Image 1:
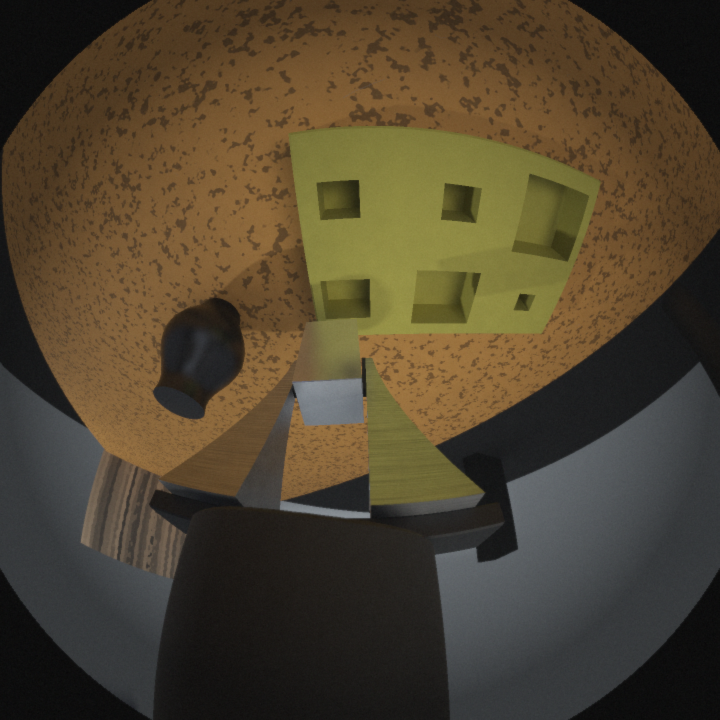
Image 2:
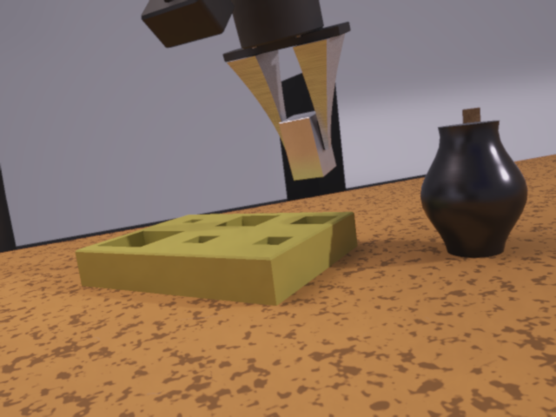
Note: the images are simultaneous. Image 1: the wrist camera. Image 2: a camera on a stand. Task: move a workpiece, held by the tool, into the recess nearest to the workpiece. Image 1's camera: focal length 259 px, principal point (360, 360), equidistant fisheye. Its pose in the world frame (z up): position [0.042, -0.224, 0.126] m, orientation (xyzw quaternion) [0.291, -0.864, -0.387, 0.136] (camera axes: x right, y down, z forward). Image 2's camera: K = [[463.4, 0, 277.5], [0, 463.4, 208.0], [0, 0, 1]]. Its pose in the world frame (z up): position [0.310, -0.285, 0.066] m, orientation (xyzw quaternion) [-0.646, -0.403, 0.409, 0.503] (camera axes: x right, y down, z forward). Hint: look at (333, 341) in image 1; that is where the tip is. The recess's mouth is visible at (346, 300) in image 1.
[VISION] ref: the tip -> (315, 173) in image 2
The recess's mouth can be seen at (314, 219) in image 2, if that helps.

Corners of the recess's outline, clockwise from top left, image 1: (320, 281), (370, 279), (370, 317), (325, 319)
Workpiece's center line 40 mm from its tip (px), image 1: (330, 399)
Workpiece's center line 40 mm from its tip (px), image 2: (302, 120)
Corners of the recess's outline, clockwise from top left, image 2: (288, 224), (305, 216), (338, 215), (323, 224)
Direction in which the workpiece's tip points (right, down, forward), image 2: [0.26, 0.92, 0.30]
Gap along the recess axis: 35.4 mm
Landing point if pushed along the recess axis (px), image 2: (320, 219)
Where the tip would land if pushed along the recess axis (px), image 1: (337, 300)
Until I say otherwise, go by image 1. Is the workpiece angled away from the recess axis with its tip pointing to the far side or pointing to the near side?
Far side
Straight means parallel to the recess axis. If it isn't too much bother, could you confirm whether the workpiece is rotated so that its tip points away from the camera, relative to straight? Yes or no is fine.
Yes
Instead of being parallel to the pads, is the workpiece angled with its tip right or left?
Left
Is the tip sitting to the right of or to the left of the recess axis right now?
Left
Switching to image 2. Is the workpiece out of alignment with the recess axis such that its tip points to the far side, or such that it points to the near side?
Far side
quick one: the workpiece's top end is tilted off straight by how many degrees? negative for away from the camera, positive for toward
+9°
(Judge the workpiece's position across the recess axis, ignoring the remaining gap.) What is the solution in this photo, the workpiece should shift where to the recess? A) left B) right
A
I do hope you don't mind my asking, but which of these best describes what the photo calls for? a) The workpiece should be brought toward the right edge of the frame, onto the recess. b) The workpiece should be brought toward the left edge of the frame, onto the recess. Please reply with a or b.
b
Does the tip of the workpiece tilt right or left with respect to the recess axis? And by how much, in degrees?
Right, 8 degrees
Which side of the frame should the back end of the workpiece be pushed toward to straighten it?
Right
